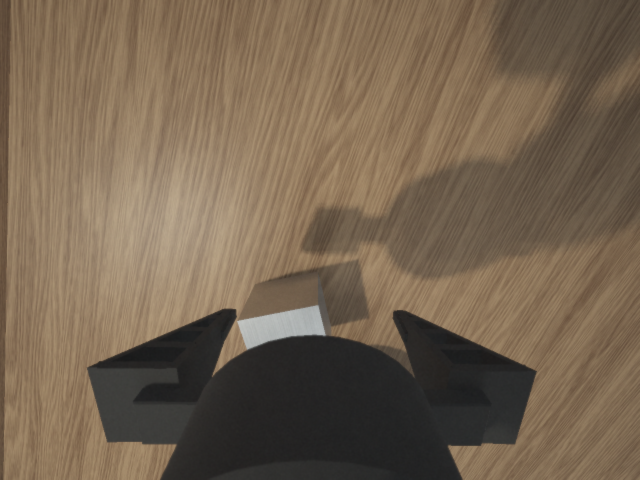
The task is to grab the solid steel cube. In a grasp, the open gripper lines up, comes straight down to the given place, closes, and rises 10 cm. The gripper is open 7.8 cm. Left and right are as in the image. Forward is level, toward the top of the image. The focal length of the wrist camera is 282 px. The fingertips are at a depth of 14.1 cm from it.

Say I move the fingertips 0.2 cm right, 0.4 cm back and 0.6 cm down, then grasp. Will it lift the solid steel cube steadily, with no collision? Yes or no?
No
